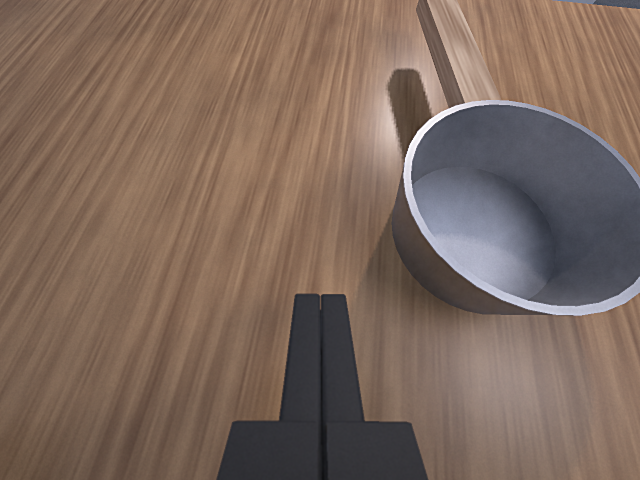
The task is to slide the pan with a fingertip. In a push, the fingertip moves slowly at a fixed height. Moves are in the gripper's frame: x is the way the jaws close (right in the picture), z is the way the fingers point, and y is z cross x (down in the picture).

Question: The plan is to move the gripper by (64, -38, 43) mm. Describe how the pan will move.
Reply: It slides, and turns clockwise by about 10° (seen from above).

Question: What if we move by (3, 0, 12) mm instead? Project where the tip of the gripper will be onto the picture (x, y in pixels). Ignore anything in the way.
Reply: (325, 287)

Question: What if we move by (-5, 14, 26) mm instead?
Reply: (309, 293)

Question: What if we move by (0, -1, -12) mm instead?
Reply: (320, 319)

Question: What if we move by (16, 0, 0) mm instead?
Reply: (357, 304)
